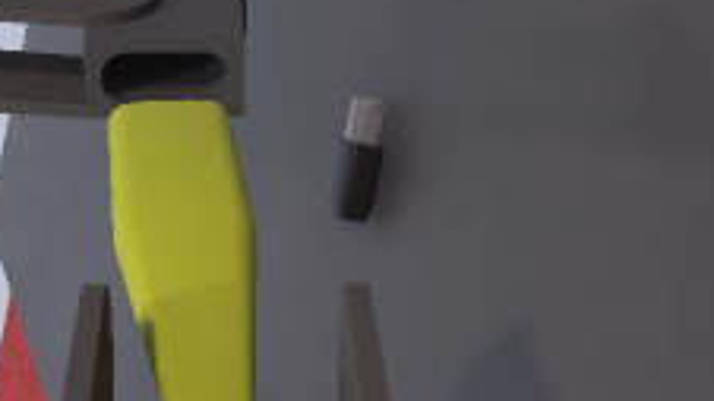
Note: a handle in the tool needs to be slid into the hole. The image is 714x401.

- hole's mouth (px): [164, 77]
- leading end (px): [167, 112]
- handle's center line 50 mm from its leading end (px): [188, 261]
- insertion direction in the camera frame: [-0.03, -0.54, 0.84]
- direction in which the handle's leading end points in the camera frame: [-0.08, -0.48, 0.87]
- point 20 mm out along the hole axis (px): [163, 134]
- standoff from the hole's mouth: 11.6 mm
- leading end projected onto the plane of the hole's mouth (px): [168, 81]
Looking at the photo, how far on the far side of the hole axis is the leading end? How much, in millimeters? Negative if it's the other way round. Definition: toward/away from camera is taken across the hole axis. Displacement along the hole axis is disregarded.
0.5
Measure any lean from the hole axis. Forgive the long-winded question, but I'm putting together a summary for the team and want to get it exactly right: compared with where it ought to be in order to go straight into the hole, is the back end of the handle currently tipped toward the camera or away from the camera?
Toward
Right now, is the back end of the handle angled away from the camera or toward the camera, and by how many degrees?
Toward the camera, 4 degrees
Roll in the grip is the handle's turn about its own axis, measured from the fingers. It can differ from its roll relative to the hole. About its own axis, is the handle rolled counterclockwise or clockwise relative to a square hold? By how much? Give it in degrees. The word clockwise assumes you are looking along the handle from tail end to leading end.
0°
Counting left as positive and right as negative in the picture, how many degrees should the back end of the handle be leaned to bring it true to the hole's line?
3°
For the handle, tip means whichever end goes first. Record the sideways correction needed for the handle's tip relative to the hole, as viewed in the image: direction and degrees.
Right, 3°
